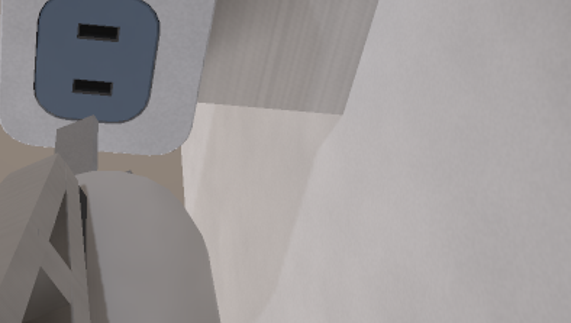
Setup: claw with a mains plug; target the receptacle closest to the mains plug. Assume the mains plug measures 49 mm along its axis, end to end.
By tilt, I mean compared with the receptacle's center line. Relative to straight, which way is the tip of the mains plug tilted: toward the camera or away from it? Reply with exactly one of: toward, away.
toward

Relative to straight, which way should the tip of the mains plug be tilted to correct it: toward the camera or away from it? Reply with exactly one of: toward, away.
away

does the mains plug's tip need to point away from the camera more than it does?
yes

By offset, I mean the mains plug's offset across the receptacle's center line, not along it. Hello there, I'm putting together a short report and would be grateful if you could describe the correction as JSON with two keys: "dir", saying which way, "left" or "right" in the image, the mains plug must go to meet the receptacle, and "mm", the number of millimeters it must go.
{"dir": "left", "mm": 1.0}

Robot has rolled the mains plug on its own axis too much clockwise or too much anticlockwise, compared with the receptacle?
anticlockwise

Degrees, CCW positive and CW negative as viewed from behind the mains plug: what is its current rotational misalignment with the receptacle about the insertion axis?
32.3°
